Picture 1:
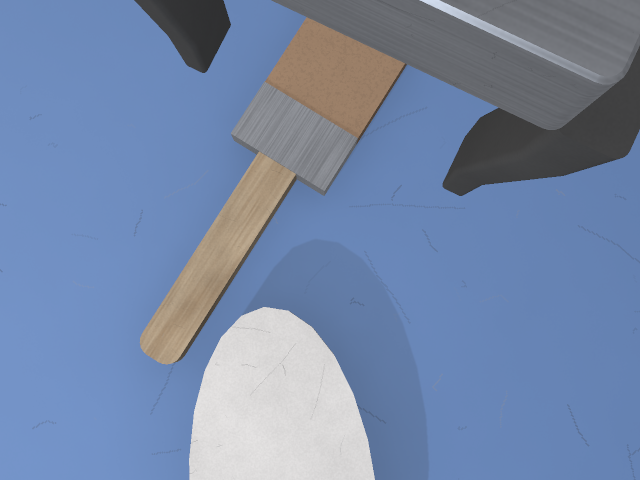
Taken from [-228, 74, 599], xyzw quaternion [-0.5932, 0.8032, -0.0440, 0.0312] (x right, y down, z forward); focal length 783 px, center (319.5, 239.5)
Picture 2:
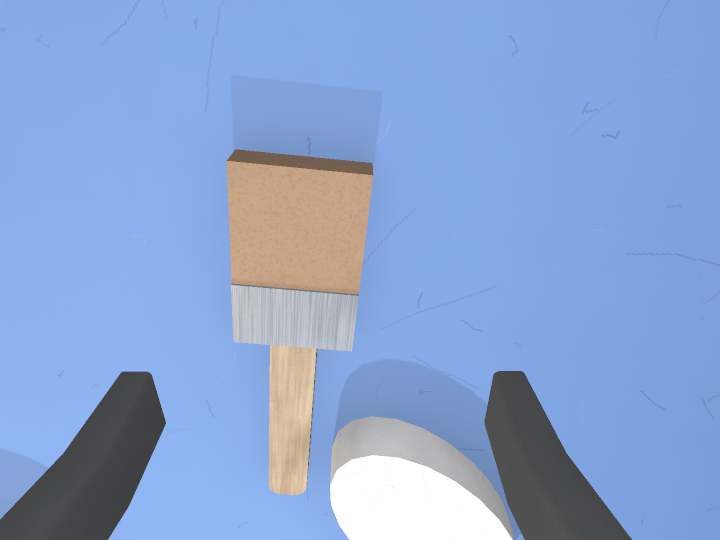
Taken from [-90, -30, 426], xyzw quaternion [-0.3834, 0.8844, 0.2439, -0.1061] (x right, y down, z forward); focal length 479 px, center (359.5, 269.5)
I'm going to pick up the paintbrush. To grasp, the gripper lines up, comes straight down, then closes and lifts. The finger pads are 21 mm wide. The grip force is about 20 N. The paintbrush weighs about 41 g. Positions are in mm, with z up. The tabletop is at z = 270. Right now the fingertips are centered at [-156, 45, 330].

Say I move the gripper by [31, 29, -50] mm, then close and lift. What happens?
A finger hits the paintbrush on the way in.

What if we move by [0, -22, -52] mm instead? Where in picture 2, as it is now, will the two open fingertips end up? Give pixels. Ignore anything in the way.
[247, 260] and [506, 260]

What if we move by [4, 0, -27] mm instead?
[178, 330] and [461, 330]
